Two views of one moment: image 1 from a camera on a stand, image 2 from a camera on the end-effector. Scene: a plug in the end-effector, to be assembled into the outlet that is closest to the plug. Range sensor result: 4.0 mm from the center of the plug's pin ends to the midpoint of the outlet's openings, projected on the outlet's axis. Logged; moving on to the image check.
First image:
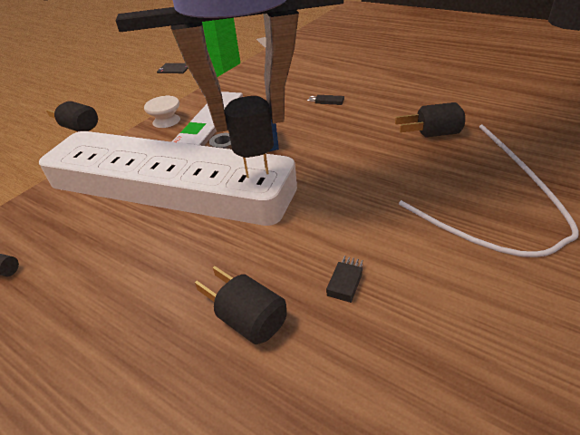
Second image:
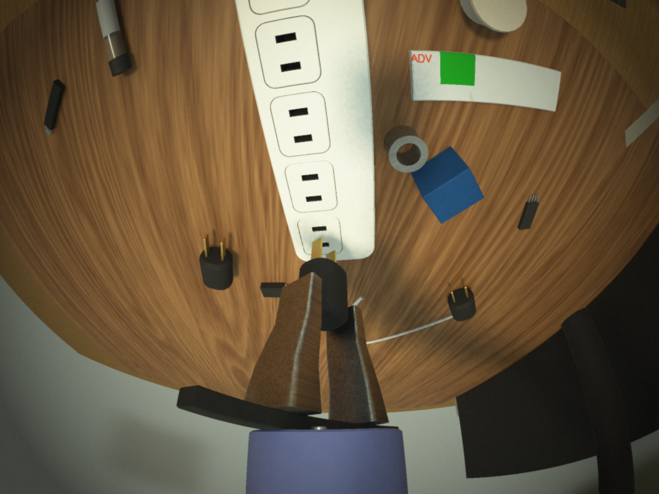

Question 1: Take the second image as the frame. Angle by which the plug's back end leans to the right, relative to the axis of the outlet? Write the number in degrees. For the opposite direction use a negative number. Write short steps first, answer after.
Tip at (324, 246)
30 mm back along its center line: (322, 288)
If it were straight, that would be at (322, 288)
The difference has a component of 0.1 px to the left
At about 2.0 px/mm, that's 0.1 / 2.0 = 0.0 mm
Its back end leans asin(0.0 / 30) = 0° that way
So: 0
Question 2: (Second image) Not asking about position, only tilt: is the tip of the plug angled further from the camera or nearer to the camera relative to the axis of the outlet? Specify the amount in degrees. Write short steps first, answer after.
Tip at (324, 246)
30 mm back along its center line: (322, 288)
If it were straight, that would be at (322, 288)
The difference has a component of 0.1 px nearer to the camera
At about 1.18 px/mm, that's 0.1 / 1.18 = 0.1 mm
Its back end leans asin(0.1 / 30) = 0° that way
So: 0°
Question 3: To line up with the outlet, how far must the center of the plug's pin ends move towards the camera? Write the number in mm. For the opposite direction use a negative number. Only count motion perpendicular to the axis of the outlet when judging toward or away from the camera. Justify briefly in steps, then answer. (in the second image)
The second image: tip at (324, 246), outlet at (320, 237)
The first image: tip at (257, 173), outlet at (251, 179)
Let g be the gap along the axis, d the offset away from the second image's camera, and s the offset to the right in the second image
s ≈ 2.3 mm
In the second image it looks 5.3 mm out along the axis: 0.68 g + 0.74 d - 0.01 s = 5.3
In the first image it looks 3.1 mm out along the axis: 0.81 g - 0.36 d + 0.46 s = 3.1
Solving: g = 4.1 mm, d = 3.5 mm
So: 3.5
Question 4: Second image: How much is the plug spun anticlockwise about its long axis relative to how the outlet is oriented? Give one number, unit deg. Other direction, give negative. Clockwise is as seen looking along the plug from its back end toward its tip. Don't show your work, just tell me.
31
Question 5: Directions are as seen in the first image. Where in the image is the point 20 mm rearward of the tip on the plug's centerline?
(253, 146)
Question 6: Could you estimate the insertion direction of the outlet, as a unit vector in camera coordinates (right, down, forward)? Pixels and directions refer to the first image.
[0.08, 0.75, 0.66]
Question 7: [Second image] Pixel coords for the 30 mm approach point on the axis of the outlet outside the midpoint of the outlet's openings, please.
(318, 277)
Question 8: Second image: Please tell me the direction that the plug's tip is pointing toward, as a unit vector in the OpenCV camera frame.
[0.01, -0.70, 0.71]
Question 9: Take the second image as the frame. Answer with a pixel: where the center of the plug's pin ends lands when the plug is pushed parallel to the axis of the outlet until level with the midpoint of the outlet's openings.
(324, 241)
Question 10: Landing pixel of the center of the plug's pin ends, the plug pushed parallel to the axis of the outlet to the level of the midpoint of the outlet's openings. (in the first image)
(258, 178)
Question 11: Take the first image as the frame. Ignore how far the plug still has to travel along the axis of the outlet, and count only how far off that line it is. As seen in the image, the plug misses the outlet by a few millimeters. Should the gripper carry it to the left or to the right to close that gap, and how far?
To the left, 4.2 mm
